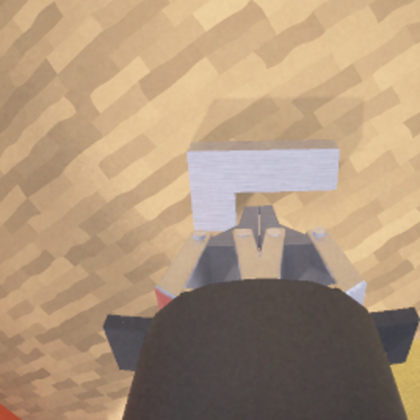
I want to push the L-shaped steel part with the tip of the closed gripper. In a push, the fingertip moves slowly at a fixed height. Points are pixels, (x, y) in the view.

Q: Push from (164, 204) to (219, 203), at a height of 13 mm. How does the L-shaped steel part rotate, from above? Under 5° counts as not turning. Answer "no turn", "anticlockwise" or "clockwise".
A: anticlockwise

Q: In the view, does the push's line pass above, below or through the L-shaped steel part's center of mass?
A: Below it
